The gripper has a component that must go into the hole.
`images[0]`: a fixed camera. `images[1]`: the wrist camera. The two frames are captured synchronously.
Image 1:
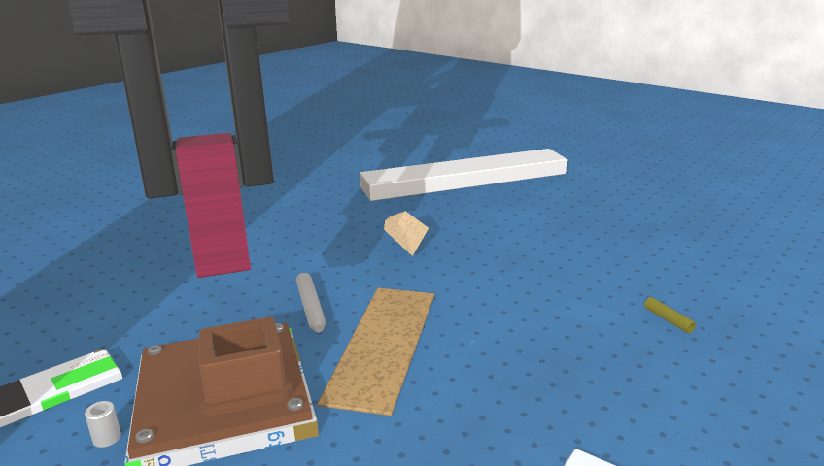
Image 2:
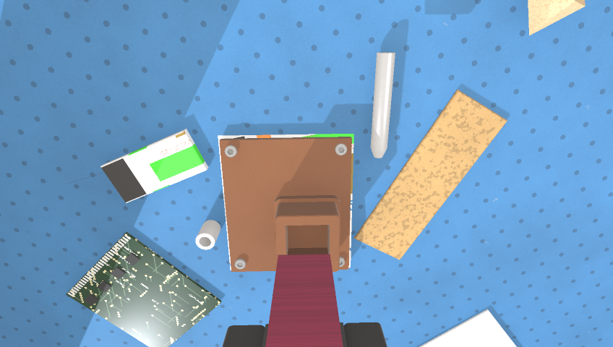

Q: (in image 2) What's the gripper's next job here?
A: Move the component 1.6 mm to the right and 4.1 mm away from the viewer. Then slide it straight in.
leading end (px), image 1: x=223, y=264
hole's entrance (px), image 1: x=238, y=339
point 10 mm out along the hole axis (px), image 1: x=235, y=317
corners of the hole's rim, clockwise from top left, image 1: x=211, y=332, x=263, y=322, x=267, y=347, x=212, y=357
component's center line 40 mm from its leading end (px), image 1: x=208, y=166
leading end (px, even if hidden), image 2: x=304, y=276
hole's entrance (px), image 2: x=307, y=245
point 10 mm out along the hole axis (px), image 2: x=308, y=256
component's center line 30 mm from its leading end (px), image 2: x=304, y=333
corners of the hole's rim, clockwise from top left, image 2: x=285, y=225, x=329, y=224, x=329, y=263, x=286, y=264
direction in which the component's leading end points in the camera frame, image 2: [-0.02, -0.29, 0.96]
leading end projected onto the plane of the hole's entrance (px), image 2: x=304, y=237
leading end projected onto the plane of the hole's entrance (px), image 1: x=234, y=335
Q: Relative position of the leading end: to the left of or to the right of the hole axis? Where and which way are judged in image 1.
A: left
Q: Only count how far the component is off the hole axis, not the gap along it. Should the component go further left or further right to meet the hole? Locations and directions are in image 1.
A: right
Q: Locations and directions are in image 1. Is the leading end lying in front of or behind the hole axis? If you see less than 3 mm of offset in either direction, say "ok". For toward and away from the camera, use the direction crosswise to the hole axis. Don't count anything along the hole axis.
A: behind
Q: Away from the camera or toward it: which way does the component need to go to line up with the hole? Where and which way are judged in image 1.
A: toward
